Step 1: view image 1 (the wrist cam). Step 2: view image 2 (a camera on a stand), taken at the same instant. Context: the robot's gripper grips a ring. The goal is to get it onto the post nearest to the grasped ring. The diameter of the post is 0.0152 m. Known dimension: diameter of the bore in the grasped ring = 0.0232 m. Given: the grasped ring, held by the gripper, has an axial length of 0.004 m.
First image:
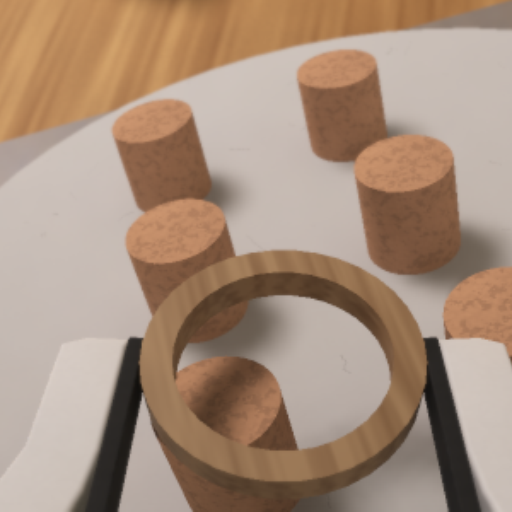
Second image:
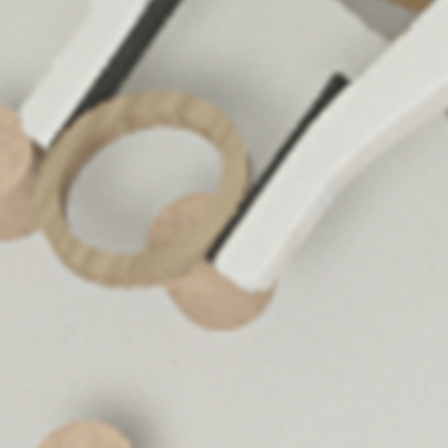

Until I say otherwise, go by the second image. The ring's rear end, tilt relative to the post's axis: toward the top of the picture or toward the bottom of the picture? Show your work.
Leading end at [148, 197]
10 mm back along its center line: [127, 157]
If it were straight, that would be at [130, 172]
The difference has a component of 16.1 px toward the top of the picture
At about 6.95 px/mm, that's 16.1 / 6.95 = 2.3 mm
Its rear end leans asin(2.3 / 10) = 13° that way, so its leading end points toward the bottom of the picture
Answer: Up
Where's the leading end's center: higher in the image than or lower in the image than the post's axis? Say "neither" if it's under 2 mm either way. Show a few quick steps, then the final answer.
Leading end at [148, 197], post at [198, 243]
Gap along the axis ≈ 3.7 mm
Pushed straight on, it lands at [155, 207]
Its miss has a component of 39.7 px toward the top of the picture
Scale that way ≈ 6.84 px/mm
Offset = 39.7 / 6.84 = 5.8 mm
Answer: Higher
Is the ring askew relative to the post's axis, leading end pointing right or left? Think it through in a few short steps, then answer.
Leading end at [148, 197]
10 mm back along its center line: [127, 157]
If it were straight, that would be at [130, 172]
The difference has a component of 3.3 px left
At about 7.24 px/mm, that's 3.3 / 7.24 = 0.5 mm
Its rear end leans asin(0.5 / 10) = 3° that way, so its leading end points right
Answer: Right
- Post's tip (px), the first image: [214, 404]
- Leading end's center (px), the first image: [283, 376]
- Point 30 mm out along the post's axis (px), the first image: [138, 191]
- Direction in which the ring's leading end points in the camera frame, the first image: [0.00, 0.81, 0.59]
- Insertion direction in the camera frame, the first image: [0.19, 0.87, 0.46]
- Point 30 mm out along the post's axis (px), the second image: [144, 166]
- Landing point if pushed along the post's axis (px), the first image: [289, 398]
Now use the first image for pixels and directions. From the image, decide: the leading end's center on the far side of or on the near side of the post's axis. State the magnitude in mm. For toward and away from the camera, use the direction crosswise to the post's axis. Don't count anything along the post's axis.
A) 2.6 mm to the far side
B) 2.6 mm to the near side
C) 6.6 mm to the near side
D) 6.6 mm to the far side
B
